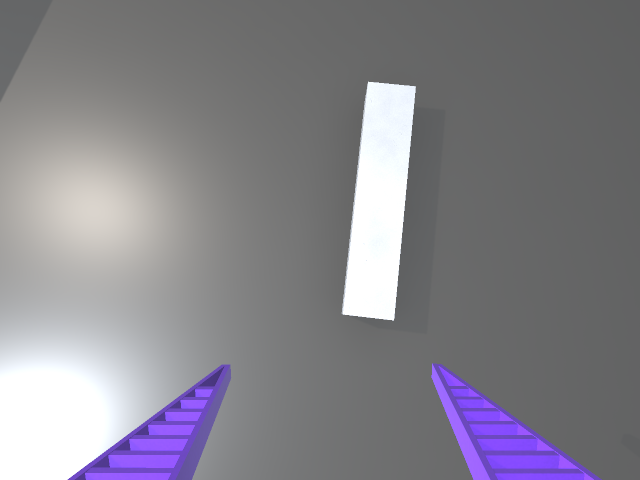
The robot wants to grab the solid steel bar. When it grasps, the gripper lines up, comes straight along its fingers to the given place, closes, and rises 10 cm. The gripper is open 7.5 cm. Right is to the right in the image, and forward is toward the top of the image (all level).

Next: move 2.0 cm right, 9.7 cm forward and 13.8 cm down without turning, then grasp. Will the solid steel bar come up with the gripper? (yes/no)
yes

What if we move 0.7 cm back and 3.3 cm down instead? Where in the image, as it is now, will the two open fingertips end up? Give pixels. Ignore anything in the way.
(246, 375) and (415, 375)

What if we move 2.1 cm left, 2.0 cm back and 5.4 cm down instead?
(211, 397) and (365, 397)

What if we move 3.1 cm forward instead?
(232, 288) and (428, 287)
